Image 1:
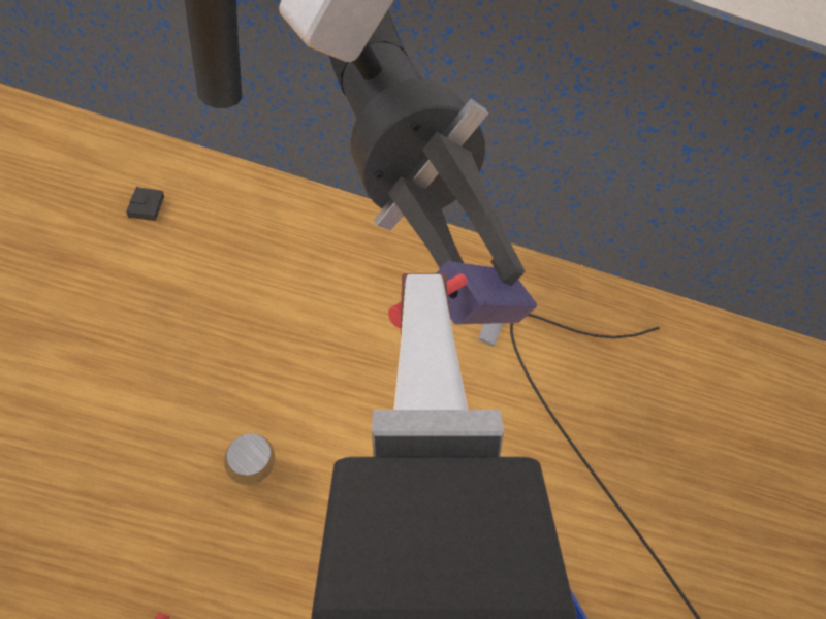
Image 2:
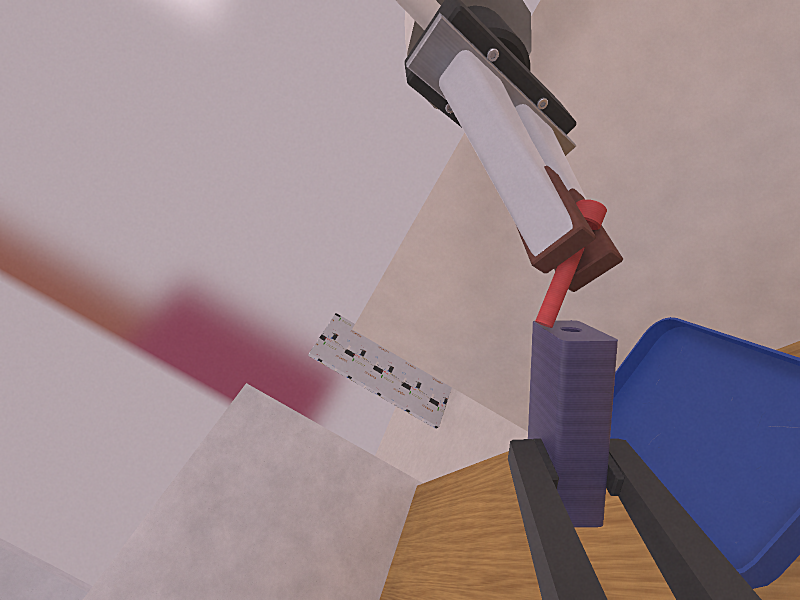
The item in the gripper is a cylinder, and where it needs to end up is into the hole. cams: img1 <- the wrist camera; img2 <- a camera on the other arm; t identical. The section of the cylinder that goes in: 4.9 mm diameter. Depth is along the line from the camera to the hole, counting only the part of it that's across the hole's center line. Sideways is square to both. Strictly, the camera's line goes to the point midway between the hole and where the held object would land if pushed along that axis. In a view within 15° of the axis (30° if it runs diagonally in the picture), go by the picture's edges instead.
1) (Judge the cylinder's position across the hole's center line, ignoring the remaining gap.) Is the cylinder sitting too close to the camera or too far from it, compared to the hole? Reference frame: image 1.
Too close

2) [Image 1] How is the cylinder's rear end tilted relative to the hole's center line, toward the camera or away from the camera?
away

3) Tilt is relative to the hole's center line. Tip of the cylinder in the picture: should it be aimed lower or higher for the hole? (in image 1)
lower

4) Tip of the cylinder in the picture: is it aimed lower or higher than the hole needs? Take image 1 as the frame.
higher

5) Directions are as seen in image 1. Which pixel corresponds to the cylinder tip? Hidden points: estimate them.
(462, 279)

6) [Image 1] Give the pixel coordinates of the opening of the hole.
(452, 292)

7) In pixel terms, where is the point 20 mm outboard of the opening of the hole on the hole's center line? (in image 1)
(422, 291)

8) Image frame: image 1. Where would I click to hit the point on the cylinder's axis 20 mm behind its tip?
(427, 299)

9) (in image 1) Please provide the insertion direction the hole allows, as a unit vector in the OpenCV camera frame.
[0.63, 0.01, 0.78]

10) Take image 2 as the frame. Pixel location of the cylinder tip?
(543, 324)

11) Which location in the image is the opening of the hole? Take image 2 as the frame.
(570, 329)

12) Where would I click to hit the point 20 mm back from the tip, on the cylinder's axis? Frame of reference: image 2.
(569, 259)

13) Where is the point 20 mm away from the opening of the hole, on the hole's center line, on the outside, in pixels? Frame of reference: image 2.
(575, 258)

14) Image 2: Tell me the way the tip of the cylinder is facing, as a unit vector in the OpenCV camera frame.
[-0.40, 0.92, -0.07]

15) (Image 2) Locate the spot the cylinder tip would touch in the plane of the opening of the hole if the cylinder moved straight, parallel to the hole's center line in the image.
(543, 329)

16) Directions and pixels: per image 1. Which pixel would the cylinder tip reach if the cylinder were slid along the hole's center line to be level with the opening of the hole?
(464, 279)

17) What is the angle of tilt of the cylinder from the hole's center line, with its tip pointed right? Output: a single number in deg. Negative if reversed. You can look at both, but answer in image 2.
-17.2

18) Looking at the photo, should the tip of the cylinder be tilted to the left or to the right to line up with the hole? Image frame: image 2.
To the right.

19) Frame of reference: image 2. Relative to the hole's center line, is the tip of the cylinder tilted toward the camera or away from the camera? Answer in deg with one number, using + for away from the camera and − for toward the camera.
-21.2

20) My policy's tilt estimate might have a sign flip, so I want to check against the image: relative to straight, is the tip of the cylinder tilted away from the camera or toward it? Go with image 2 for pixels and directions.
The tip is tilted toward the camera.
